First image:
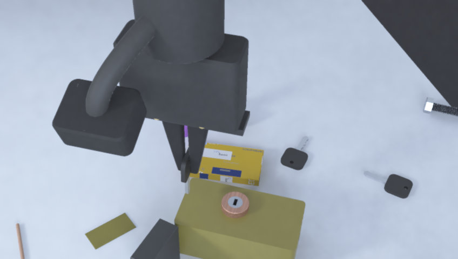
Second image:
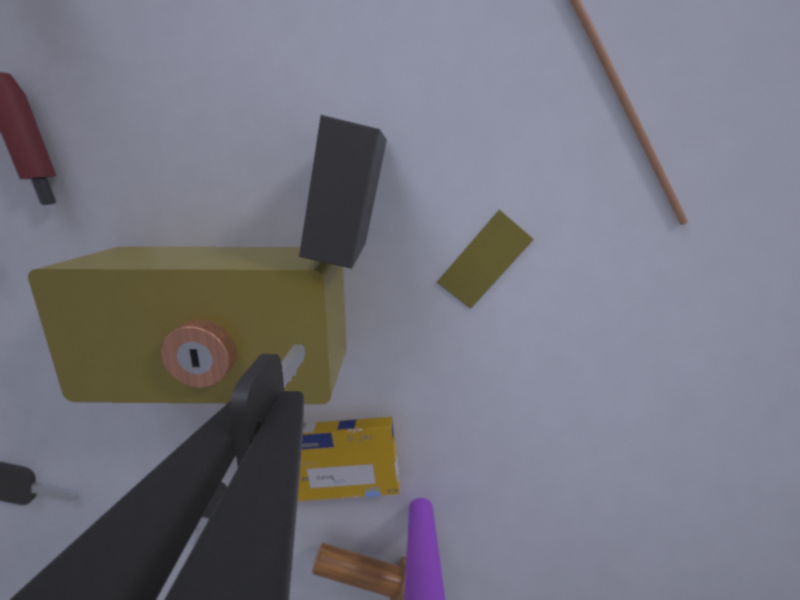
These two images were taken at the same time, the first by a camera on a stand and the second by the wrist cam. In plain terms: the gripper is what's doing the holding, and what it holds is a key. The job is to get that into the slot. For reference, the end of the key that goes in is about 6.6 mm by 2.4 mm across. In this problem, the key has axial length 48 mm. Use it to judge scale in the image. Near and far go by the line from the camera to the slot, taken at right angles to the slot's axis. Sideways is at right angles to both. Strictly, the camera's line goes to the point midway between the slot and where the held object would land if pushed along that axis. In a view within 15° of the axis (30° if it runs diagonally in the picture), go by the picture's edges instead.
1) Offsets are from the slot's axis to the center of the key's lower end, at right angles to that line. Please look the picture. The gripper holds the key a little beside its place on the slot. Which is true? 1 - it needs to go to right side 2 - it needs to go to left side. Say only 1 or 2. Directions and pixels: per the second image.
2

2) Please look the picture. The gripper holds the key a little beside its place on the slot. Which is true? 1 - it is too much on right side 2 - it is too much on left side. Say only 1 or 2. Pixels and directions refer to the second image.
1

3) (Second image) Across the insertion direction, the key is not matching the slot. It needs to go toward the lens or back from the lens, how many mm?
Back from the lens, 32 mm.

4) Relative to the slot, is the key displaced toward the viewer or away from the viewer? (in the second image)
Toward the viewer
